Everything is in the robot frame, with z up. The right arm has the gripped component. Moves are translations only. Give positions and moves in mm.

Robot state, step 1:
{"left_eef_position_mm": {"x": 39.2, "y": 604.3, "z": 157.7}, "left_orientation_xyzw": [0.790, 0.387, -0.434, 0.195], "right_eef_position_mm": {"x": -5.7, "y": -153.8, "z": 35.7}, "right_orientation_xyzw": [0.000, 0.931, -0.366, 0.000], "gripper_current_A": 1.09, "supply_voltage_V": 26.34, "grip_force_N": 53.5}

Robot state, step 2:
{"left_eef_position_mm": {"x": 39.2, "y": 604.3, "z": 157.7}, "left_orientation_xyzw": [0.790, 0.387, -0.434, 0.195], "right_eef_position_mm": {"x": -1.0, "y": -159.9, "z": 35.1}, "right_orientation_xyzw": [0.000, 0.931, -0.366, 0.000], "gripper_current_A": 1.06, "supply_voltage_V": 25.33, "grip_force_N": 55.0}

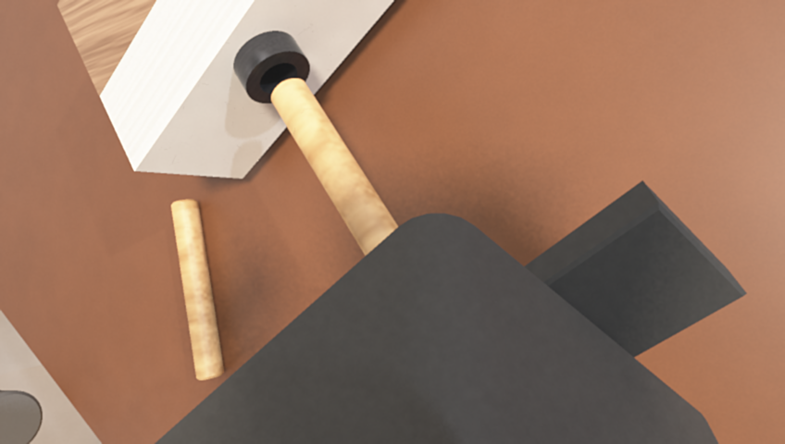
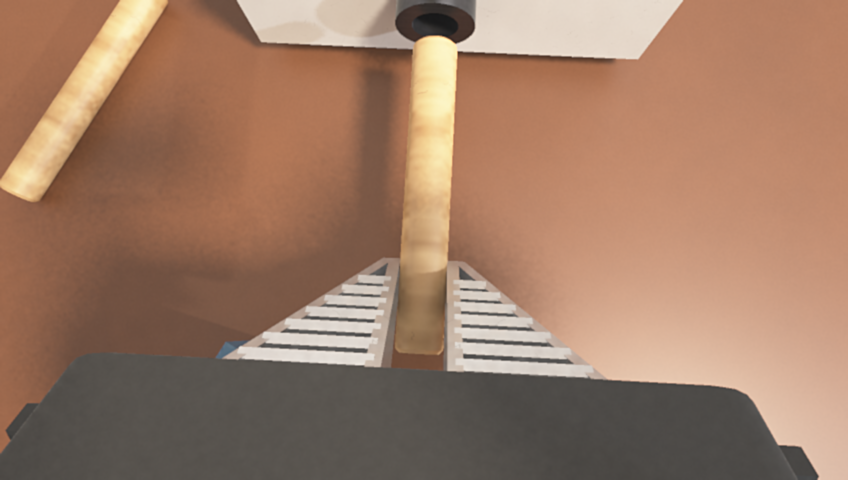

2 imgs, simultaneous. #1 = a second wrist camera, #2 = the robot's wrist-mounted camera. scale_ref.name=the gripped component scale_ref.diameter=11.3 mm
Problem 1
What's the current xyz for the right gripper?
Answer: {"x": -1.0, "y": -159.9, "z": 35.1}
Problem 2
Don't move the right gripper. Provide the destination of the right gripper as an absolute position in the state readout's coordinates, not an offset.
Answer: {"x": -1.0, "y": -159.9, "z": 35.1}
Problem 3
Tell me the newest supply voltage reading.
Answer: 25.33 V
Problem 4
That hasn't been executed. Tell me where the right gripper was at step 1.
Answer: {"x": -5.7, "y": -153.8, "z": 35.7}
